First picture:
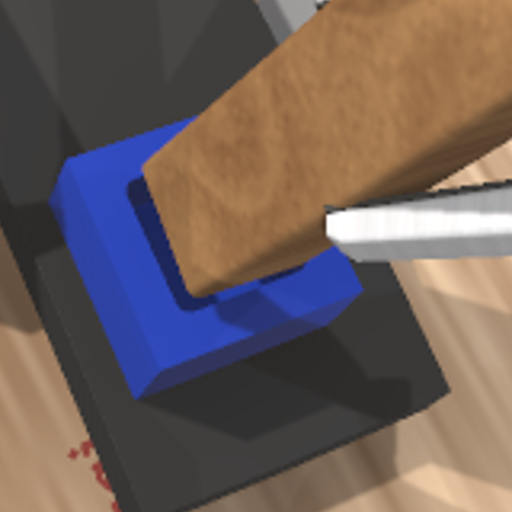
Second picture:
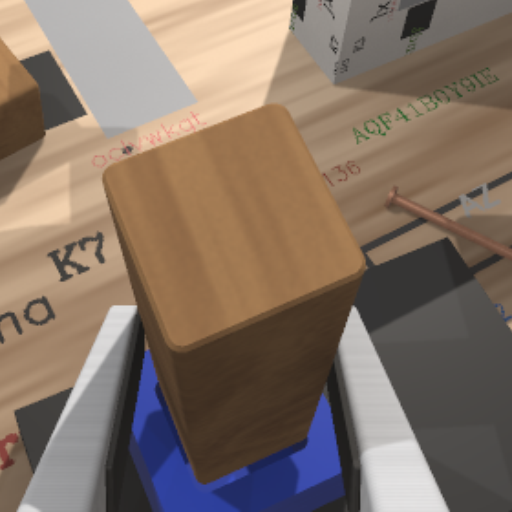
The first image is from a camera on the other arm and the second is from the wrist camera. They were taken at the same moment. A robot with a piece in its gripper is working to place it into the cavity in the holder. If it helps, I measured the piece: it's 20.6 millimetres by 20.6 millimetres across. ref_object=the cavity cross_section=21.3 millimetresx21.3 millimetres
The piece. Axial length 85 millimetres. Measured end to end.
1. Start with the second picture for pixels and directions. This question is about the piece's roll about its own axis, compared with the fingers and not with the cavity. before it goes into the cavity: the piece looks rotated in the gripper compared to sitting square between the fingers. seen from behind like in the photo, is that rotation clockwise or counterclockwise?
counterclockwise
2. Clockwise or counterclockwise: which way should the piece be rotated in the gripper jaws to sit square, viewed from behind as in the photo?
Clockwise
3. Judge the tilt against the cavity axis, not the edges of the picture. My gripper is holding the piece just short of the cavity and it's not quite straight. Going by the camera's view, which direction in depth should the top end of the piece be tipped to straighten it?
Away from the camera
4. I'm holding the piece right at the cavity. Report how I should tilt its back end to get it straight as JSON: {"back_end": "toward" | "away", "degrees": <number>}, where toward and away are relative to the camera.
{"back_end": "away", "degrees": 11}
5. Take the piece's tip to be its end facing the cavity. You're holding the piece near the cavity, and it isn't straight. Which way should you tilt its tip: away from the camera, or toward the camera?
toward
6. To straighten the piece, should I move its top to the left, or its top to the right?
Top to the right
